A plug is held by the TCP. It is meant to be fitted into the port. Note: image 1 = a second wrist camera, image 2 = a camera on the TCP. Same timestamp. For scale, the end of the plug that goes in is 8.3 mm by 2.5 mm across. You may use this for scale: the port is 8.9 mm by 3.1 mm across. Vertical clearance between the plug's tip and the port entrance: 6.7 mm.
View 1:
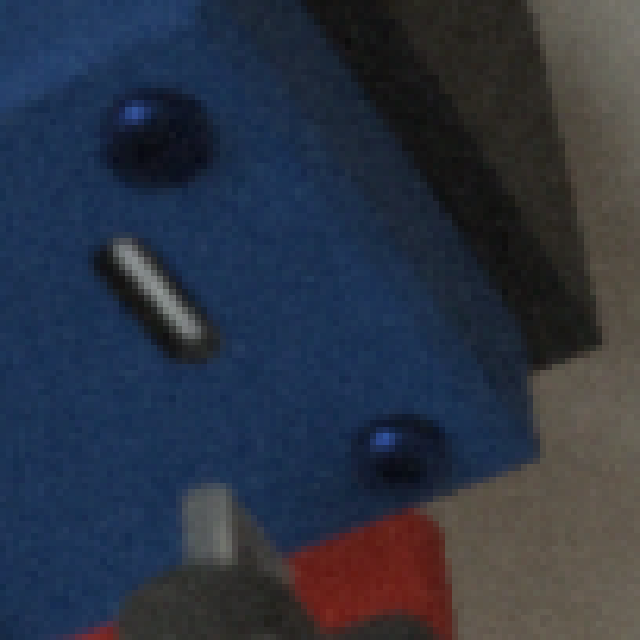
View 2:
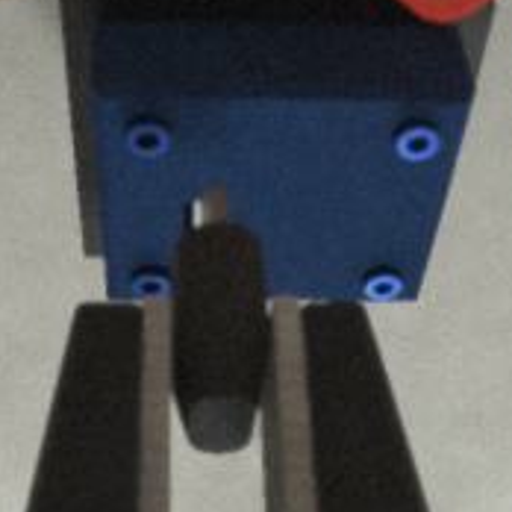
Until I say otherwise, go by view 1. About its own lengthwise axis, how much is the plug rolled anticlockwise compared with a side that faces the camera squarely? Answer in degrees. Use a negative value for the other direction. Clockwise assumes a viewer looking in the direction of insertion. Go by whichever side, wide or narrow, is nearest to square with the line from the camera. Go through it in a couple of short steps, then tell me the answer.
Across its tip, its midline runs from (215, 544) to (262, 528)
Square to the camera, that would run from (212, 537) to (265, 535)
So it's rolled about 26° anticlockwise
=> +26

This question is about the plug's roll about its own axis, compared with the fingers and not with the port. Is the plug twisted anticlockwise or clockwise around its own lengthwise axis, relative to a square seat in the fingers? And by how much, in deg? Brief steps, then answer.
Across its tip, its midline runs from (215, 544) to (262, 528)
Square in the fingers, that would run from (215, 545) to (261, 527)
So it's rolled about 2° clockwise
=> 2° clockwise

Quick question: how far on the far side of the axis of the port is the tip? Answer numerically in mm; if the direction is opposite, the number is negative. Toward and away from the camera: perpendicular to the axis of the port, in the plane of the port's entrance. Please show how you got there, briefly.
View 1: tip at (238, 536), port at (158, 303)
View 2: tip at (214, 214), port at (197, 227)
Let g be the gap along the axis, d the offset away from view 1's camera, and s the offset to the right in view 1
s ≈ 3.4 mm
In view 1 it looks 11.0 mm out along the axis: 0.68 g + 0.73 d - 0.02 s = 11.0
In view 2 it looks -1.3 mm out along the axis: 0.75 g - 0.57 d - 0.34 s = -1.3
Solving: g = 6.6 mm, d = 9.0 mm
=> +9.0

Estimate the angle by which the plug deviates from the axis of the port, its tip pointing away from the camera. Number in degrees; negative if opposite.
0
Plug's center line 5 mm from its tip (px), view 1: (241, 618)
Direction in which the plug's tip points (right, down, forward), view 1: [0.00, -0.83, 0.56]
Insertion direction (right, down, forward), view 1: [0.00, -0.83, 0.56]
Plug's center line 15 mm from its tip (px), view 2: (218, 337)
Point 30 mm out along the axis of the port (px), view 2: (202, 469)
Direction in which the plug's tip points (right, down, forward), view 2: [0.00, -0.83, 0.56]
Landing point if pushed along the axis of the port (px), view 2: (212, 166)
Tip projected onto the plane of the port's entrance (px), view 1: (234, 435)

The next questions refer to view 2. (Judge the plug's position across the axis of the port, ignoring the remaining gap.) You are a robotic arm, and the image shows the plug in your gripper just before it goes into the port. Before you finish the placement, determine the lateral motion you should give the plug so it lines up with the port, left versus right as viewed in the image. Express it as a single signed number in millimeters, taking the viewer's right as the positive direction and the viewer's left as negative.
-1.8 mm

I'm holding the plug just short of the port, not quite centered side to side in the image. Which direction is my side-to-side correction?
Leftward.
